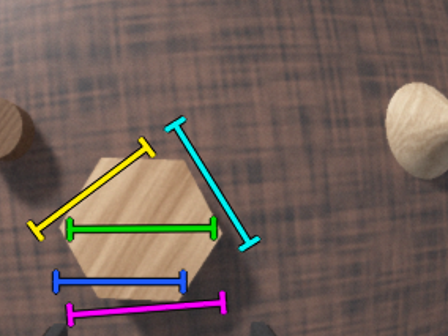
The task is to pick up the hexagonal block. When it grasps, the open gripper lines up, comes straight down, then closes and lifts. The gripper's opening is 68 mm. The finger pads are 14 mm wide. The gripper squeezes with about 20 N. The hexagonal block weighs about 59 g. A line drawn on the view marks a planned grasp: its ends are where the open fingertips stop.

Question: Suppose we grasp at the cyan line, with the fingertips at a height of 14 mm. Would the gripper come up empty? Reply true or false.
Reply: true
